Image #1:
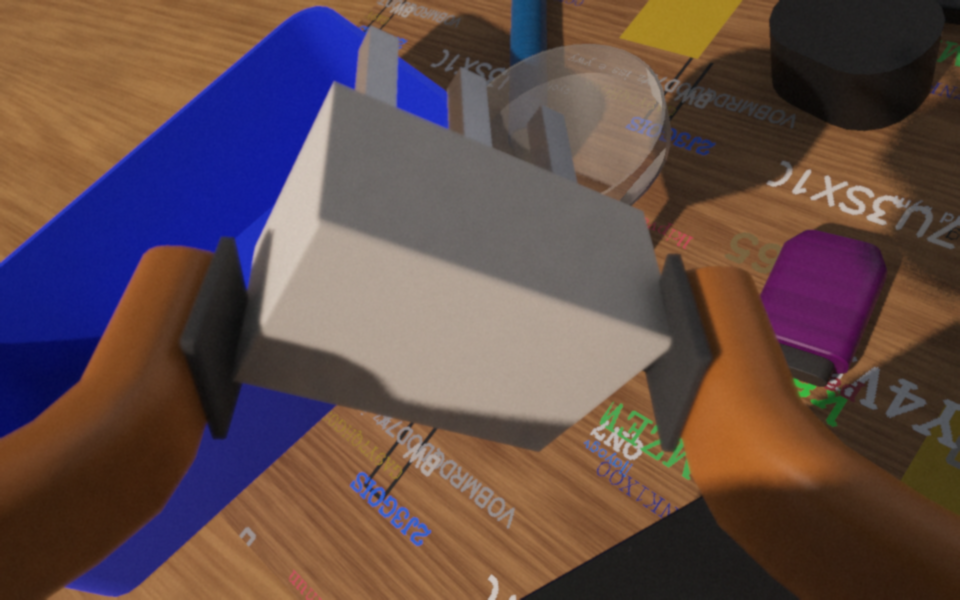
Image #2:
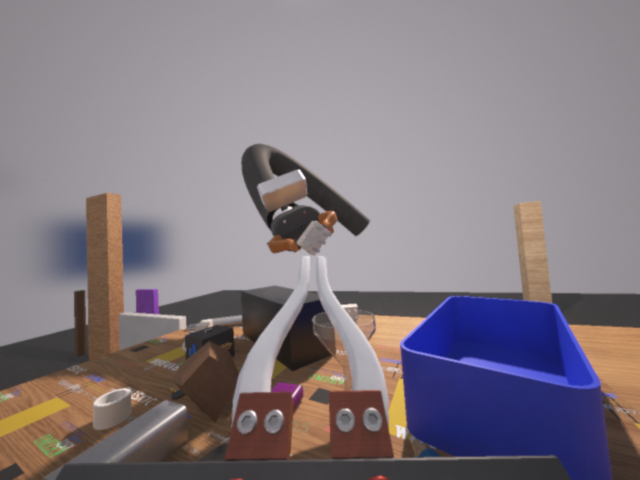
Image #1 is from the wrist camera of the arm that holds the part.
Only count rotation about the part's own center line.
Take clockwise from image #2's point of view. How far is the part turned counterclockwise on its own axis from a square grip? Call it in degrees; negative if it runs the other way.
26.6
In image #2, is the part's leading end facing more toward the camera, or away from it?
toward
